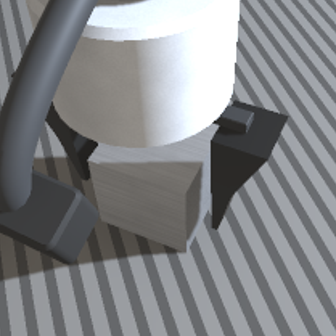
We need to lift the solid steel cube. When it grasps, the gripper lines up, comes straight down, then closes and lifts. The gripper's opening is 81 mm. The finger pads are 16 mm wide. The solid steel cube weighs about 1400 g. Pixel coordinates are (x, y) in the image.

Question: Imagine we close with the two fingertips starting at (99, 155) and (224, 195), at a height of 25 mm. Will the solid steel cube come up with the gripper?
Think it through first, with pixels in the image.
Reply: Way in: clear.
The fingers overlap it by 32 mm from their tips.
Width at the pads: 56 mm
Once gripped, the pads press on it head-on.
Weight: about 1400 g
Center of mass: (161, 172), 1 mm horizontally from the middle of where it's gripped
The pads can hold that.
Answer: Yes
